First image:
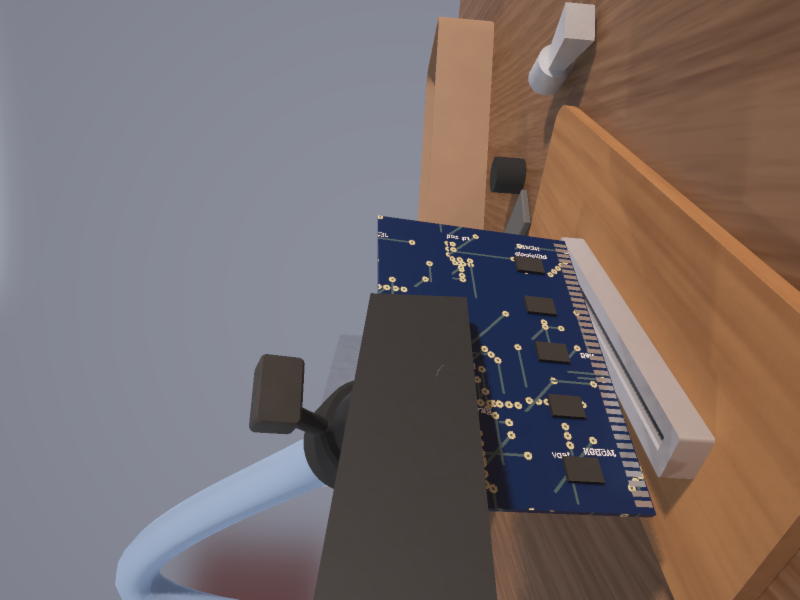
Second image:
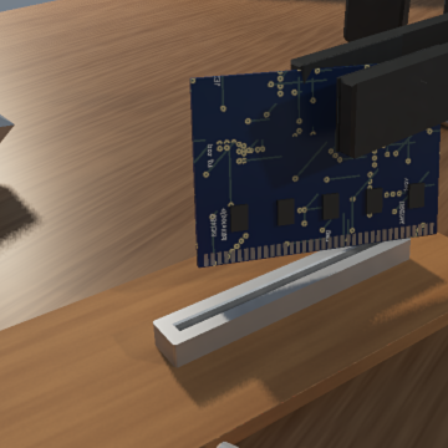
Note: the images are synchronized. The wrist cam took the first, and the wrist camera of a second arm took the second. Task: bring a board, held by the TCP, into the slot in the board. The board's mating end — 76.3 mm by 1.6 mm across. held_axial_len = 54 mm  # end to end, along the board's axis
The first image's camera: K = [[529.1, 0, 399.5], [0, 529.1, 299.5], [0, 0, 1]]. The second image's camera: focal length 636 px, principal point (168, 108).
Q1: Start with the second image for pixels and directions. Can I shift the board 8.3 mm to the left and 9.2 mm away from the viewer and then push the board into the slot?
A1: No. That move goes the wrong way. Swing the board's tail end 8° toward the viewer, pivoting on its leading end. Roll it 17° anticlockwise, as seen from its tail end. Move the board 8.3 mm to the left and 9.2 mm toward the viewer. Then push it straight in.
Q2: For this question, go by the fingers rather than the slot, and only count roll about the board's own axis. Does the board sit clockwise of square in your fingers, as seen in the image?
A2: Yes
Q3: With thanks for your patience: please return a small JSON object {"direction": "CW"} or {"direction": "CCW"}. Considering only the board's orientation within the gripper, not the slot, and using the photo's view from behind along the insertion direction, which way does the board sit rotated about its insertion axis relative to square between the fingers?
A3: {"direction": "CW"}
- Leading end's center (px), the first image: (600, 353)
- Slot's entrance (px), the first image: (598, 328)
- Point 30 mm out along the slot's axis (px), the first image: (485, 321)
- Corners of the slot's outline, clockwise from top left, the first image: (562, 255), (661, 435), (656, 444), (560, 263)
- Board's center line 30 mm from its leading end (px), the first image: (482, 341)
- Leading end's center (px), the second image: (321, 249)
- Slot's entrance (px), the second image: (292, 276)
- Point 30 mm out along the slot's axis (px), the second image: (291, 182)
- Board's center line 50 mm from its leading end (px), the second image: (321, 83)
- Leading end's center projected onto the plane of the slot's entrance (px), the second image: (321, 261)
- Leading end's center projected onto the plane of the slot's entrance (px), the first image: (616, 354)
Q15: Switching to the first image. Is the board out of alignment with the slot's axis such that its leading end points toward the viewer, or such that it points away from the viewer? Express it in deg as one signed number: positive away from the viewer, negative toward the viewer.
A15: 8
